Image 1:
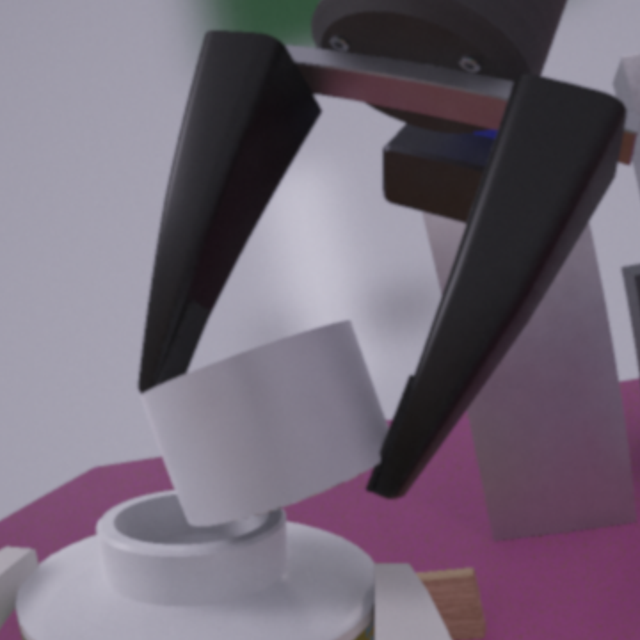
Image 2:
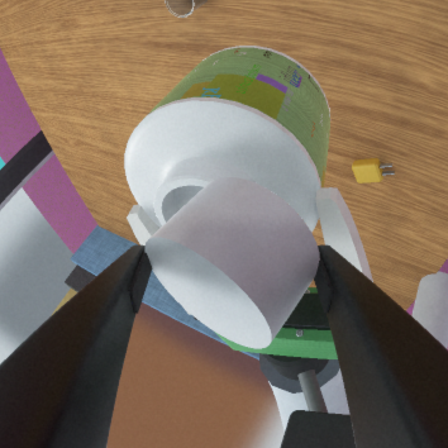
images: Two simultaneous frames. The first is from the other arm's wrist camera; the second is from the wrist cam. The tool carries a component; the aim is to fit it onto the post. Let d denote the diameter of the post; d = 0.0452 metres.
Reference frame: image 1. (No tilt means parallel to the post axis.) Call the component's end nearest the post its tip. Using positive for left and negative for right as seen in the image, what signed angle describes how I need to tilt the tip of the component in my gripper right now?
18°
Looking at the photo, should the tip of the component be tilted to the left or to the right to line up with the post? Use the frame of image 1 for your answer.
To the left.
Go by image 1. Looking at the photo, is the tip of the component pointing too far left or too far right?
It's pointing too far right.
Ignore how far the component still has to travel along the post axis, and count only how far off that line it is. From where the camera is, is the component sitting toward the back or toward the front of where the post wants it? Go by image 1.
front
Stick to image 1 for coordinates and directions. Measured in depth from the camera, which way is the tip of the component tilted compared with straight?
Toward the camera
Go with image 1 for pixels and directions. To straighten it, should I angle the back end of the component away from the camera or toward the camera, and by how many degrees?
Toward the camera, 9 degrees
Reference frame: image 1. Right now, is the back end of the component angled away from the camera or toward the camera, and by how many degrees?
Away from the camera, 9 degrees
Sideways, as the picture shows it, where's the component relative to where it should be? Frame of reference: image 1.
Too far right
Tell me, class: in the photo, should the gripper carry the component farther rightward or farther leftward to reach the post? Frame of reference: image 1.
It should carry it farther leftward.
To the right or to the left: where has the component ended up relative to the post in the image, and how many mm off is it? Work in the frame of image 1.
To the right, 23.6 mm
